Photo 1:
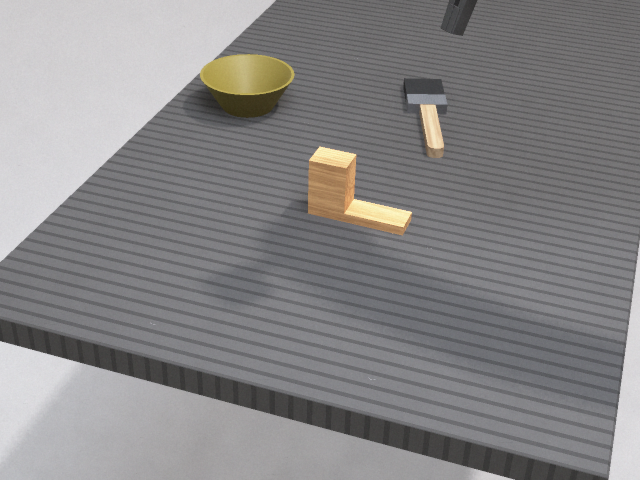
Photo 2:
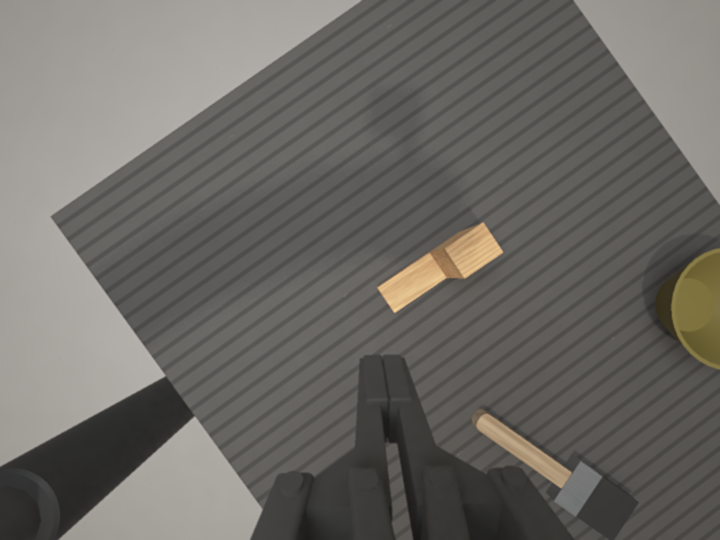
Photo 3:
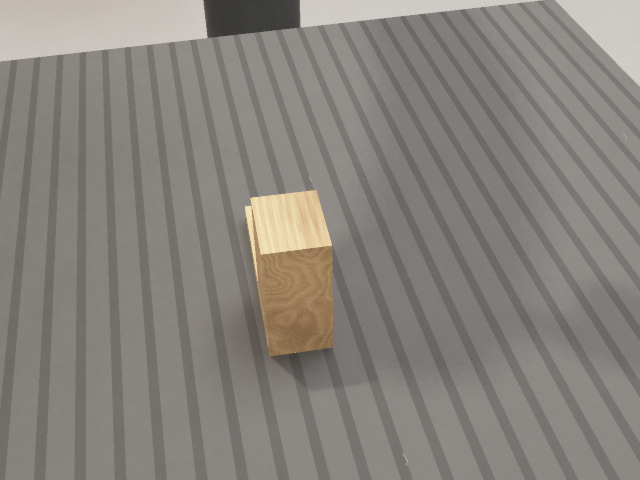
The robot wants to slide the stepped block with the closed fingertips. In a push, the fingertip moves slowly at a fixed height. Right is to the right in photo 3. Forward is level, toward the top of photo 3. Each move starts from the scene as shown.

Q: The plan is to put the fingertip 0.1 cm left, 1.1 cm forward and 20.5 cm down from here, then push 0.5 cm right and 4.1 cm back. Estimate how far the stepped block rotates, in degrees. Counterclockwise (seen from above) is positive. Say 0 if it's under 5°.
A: 0

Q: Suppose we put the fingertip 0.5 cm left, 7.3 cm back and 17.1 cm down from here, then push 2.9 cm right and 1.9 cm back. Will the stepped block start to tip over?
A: No.

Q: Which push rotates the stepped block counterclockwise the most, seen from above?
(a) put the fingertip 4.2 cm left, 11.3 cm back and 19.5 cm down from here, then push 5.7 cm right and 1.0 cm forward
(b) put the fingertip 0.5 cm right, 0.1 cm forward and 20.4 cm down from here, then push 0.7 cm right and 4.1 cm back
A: (a)
